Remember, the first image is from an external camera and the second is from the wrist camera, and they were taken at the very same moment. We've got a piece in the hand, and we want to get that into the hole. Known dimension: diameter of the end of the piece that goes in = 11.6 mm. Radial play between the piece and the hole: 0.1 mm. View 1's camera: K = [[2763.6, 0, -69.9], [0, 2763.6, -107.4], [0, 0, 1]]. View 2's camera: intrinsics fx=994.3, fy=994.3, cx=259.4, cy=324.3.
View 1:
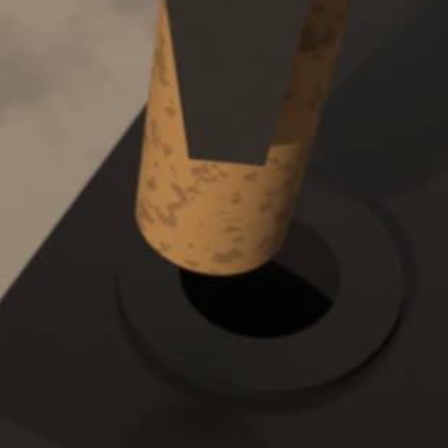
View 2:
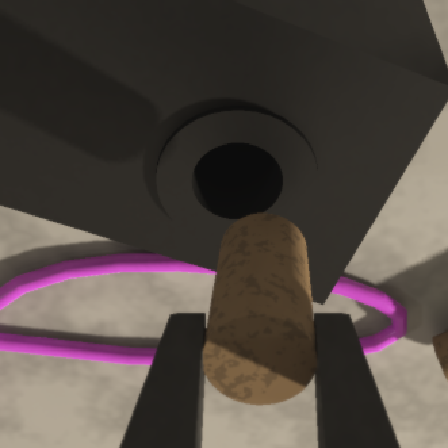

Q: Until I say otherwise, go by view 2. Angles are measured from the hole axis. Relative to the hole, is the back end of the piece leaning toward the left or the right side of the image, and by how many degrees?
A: Toward the left side, 3 degrees

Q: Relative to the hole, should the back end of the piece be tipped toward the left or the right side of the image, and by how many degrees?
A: Toward the right side, 3 degrees

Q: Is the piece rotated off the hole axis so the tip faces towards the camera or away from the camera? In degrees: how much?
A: away, 5 deg

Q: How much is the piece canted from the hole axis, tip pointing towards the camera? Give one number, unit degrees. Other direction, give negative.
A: -5

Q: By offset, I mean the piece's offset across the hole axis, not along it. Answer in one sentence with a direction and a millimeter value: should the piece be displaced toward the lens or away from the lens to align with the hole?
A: It should be displaced 3.7 mm toward the lens.

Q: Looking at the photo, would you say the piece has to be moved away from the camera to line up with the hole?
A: No

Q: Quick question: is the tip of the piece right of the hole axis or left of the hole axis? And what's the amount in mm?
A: right, 2.9 mm

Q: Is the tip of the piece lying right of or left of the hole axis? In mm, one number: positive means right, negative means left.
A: 2.9
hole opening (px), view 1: (259,273)
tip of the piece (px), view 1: (211,215)
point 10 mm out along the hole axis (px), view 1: (266,186)
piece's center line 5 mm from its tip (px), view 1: (221,167)
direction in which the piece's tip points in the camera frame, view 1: [-0.07, 0.74, 0.67]
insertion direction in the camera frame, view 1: [0.03, 0.72, 0.70]
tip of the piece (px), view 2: (263,250)
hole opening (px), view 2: (237,182)
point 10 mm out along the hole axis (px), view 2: (238,228)
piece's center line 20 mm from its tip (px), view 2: (259,349)
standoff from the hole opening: 9.8 mm
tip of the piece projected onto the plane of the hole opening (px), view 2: (260,205)
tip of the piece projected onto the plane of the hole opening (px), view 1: (206,300)

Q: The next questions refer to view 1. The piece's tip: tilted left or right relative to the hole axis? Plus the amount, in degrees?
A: left, 5 deg
